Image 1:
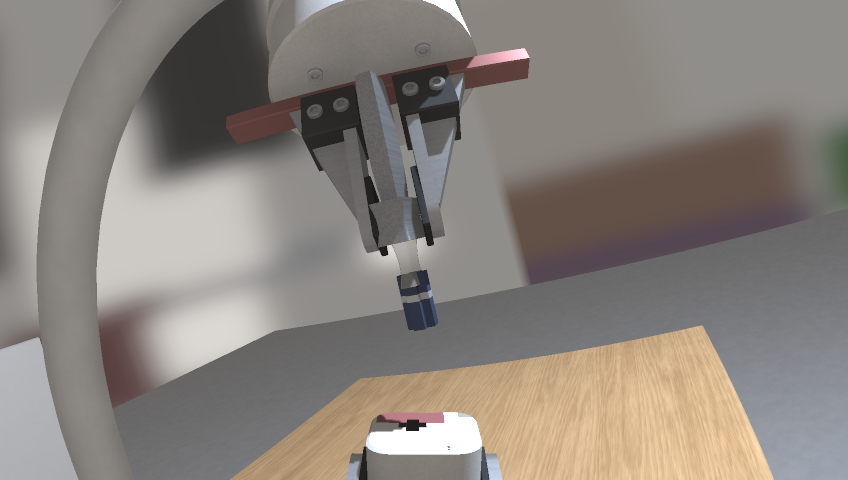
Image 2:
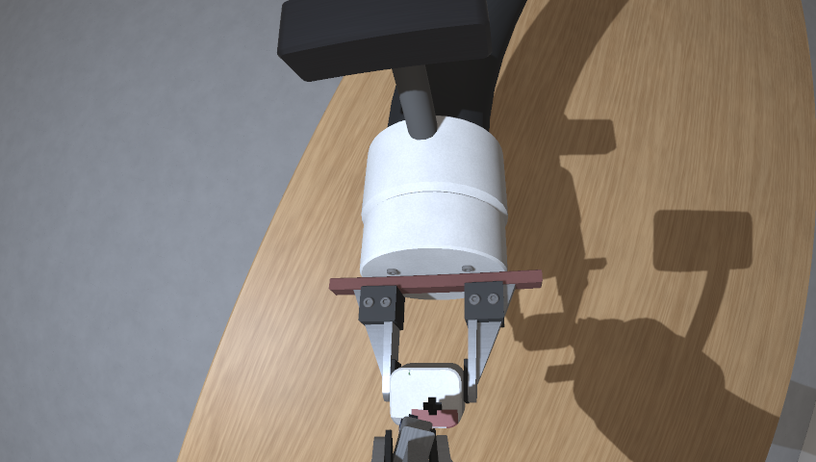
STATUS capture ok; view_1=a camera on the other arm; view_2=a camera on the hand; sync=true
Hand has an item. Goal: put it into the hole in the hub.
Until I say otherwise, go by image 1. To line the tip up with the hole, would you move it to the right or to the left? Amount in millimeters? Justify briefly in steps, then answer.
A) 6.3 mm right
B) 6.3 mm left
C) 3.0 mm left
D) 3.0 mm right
Tip at (423, 326), hole at (412, 425)
Gap along the axis ≈ 27.9 mm
Pushed straight in, it lands at (423, 424)
Its miss has a component of 11.0 px to the right
Scale that way ≈ 3.66 px/mm
Offset = 11.0 / 3.66 = 3.0 mm
So: C

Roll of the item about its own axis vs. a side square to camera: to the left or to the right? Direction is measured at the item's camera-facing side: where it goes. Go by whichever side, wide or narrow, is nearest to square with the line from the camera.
left

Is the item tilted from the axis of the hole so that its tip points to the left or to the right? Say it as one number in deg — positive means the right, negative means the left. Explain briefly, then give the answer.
Tip at (423, 326)
50 mm back along its center line: (382, 139)
If it were straight, that would be at (423, 134)
The difference has a component of 41.5 px to the left
At about 3.85 px/mm, that's 41.5 / 3.85 = 10.8 mm
Its back end leans asin(10.8 / 50) = 12° that way, so its tip points to the right
So: 12

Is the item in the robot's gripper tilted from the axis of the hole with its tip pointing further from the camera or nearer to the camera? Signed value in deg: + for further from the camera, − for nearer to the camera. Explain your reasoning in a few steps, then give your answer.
If it were straight, the item would be seen about 77° from end-on
It's seen about 79° from end-on
Its back end leans 79 - 77 = 2° further from the camera, so its tip points nearer to the camera
So: -2

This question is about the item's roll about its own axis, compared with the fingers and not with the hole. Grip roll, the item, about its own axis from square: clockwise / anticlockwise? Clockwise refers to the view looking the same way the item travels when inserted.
clockwise

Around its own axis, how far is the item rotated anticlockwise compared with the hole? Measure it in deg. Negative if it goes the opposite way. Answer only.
-16

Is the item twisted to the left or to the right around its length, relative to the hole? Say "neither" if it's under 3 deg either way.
left
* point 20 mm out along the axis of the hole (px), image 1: (412, 356)
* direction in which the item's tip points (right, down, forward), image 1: [0.22, 0.98, 0.01]
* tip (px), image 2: (410, 424)
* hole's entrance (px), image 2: (432, 406)
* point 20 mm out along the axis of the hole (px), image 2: (423, 418)
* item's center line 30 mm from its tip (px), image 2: (411, 453)
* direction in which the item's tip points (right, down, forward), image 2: [0.00, 0.15, 0.99]
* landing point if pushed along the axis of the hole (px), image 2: (425, 406)
